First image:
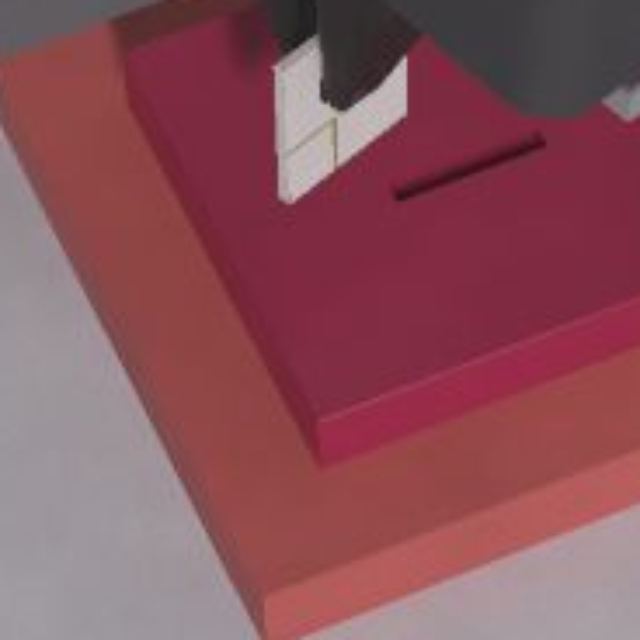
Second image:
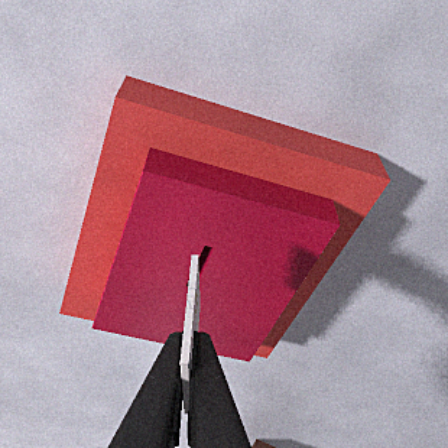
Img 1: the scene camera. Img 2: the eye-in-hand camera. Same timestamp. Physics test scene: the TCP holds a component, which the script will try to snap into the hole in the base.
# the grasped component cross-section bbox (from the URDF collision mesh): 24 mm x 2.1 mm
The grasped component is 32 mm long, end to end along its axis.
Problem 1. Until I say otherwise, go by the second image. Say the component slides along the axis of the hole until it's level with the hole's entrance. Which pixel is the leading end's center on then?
(201, 222)
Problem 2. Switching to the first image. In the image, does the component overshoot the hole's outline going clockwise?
No.
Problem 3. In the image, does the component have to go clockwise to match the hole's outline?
Yes.
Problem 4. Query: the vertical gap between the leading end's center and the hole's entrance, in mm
25.0 mm
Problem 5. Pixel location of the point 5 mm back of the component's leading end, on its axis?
(343, 135)
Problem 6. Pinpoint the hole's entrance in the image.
(467, 164)
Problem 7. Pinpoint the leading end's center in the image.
(343, 155)
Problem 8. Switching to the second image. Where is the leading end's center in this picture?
(196, 280)
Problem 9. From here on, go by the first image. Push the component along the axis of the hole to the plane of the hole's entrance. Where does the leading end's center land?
(344, 251)
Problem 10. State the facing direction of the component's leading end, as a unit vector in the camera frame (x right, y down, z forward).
[0.01, 0.44, 0.90]
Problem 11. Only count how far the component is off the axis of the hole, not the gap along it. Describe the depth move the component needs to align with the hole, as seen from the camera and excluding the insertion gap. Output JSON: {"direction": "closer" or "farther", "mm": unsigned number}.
{"direction": "farther", "mm": 16.5}
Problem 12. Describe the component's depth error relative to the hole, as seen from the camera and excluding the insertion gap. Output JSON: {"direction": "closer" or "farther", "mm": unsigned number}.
{"direction": "closer", "mm": 16.5}
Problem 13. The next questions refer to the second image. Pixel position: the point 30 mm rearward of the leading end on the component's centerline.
(187, 381)
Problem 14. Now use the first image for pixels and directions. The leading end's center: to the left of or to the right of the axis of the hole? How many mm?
left, 18.8 mm
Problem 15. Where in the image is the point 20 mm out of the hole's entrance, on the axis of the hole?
(469, 87)
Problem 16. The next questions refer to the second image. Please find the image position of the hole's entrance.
(199, 267)
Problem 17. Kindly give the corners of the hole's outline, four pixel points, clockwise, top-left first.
(204, 245), (214, 247), (194, 288), (185, 286)
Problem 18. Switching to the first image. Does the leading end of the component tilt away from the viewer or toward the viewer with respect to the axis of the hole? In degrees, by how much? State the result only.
0°
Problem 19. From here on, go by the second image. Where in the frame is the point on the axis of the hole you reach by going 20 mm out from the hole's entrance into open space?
(195, 314)
